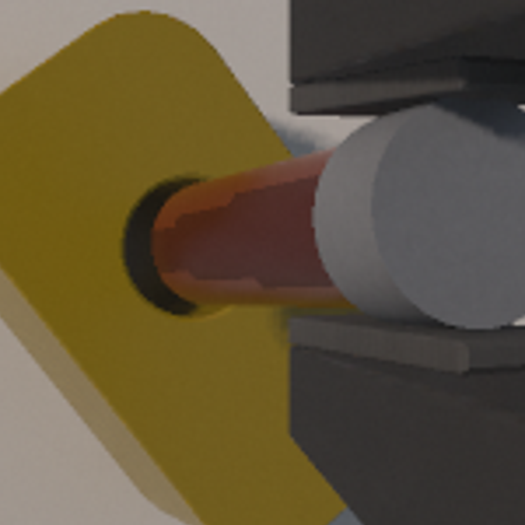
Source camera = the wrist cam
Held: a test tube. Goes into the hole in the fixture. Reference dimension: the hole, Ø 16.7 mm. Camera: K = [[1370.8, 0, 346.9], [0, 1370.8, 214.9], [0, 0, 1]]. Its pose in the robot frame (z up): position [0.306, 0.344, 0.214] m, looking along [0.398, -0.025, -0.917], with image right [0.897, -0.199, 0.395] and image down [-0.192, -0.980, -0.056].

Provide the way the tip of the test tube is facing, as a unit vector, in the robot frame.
[0.00, 0.00, -1.00]
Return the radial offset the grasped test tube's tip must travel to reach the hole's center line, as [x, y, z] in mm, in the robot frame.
[3.8, -0.5, 0.0]
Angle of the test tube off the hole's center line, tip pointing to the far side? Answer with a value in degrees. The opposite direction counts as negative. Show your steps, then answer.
If it were straight, the test tube would be seen about 18° from end-on
It's seen about 18° from end-on
Its back end leans 18 - 18 = 0°
Final answer: 0
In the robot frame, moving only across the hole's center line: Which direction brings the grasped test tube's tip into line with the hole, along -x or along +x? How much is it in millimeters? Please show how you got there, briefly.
Move toward the bottom of the picture ≈ 0.2 mm, along [-0.09, -1.00, 0.00]
Move to the far side ≈ 3.8 mm, along [1.00, -0.09, 0.00]
x: 0.2 × -0.09 + 3.8 × 1.0 = 3.8 mm
Final answer: +x, 3.8 mm
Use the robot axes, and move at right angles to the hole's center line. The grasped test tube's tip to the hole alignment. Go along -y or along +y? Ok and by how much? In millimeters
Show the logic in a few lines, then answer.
Move toward the bottom of the picture ≈ 0.2 mm, along [-0.09, -1.00, 0.00]
Move to the far side ≈ 3.8 mm, along [1.00, -0.09, 0.00]
y: 0.2 × -1.0 + 3.8 × -0.09 = -0.5 mm
Final answer: -y, 0.5 mm
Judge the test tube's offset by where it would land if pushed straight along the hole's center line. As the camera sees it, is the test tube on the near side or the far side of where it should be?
the near side
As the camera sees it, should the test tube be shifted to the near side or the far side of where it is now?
the far side
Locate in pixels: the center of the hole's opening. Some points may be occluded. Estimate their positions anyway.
(193, 247)
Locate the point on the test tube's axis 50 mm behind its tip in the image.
(417, 218)
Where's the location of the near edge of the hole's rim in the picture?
(126, 255)
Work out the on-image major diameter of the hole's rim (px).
139 px
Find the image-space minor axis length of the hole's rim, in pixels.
133 px
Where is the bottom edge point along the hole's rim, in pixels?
(202, 316)
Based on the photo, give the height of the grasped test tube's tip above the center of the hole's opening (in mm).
18.0 mm
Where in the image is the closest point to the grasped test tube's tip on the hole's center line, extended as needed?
(243, 241)
